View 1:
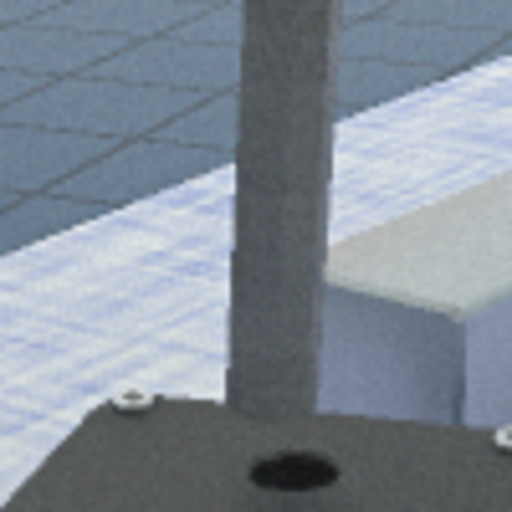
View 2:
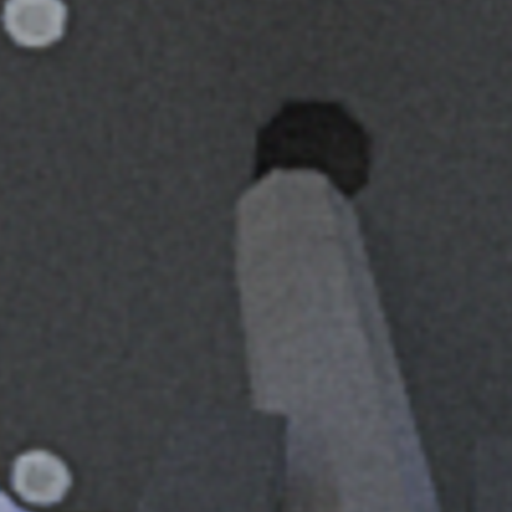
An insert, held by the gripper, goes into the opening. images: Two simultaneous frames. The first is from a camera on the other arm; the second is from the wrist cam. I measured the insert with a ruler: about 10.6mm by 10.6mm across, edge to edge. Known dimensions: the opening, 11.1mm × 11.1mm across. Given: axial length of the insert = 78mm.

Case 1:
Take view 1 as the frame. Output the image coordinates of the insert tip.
(271, 404)
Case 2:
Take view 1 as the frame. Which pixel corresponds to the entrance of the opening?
(293, 470)
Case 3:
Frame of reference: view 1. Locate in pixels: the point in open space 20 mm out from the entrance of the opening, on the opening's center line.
(291, 322)
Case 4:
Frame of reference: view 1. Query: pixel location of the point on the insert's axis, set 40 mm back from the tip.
(288, 93)
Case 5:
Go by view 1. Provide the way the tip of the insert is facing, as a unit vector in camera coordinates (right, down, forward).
[-0.08, 0.92, 0.38]
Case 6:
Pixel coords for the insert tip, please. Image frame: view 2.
(293, 226)
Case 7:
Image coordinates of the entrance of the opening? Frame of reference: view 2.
(312, 160)
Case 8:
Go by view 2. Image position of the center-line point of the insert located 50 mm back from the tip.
(340, 456)
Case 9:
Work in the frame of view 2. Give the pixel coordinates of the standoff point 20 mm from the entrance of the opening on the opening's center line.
(314, 228)
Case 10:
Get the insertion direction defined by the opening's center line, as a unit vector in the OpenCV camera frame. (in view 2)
[-0.05, -0.26, 0.96]
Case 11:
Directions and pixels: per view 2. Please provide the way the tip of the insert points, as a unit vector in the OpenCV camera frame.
[-0.12, -0.27, 0.96]
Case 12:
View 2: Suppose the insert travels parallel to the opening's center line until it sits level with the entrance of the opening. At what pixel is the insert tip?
(293, 191)
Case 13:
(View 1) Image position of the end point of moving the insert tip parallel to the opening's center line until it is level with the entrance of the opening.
(273, 479)
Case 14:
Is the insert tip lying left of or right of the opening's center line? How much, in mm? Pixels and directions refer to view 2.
left, 1.9 mm
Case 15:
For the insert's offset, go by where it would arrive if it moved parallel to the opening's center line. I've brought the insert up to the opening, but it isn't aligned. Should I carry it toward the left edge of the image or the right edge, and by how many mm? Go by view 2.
The right edge, 1.9 mm
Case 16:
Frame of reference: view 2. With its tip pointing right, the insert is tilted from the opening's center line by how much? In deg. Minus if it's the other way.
-4
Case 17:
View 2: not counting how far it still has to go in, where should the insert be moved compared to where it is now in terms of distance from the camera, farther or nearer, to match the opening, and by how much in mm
nearer, 3.2 mm
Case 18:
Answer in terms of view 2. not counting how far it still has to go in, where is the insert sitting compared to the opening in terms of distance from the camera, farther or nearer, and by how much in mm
farther, 3.2 mm
